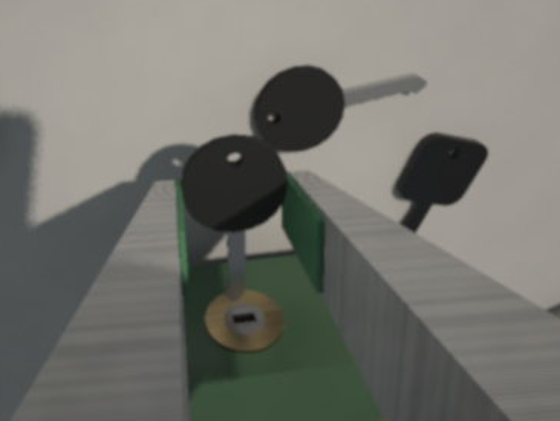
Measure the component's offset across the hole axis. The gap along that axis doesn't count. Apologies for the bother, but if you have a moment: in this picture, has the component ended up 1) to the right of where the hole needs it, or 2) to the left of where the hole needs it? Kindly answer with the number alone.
2
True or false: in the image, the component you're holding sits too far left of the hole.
True
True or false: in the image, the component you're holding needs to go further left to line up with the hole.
False
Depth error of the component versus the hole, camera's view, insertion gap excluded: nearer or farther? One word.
farther
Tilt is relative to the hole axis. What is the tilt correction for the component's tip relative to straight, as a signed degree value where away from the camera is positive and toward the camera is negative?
+3°
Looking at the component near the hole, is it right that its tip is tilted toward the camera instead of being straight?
Yes
